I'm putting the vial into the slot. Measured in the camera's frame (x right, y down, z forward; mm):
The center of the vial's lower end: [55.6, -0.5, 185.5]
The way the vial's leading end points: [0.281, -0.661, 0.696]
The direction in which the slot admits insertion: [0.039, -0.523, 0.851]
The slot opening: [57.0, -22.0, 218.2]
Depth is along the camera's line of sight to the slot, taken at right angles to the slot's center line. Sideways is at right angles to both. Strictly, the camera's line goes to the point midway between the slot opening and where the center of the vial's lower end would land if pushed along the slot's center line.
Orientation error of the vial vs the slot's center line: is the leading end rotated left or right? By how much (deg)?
right, 18°

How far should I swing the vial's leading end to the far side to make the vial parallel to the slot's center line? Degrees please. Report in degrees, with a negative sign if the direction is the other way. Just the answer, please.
4

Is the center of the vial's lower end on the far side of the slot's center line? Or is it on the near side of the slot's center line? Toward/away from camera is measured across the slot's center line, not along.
far side
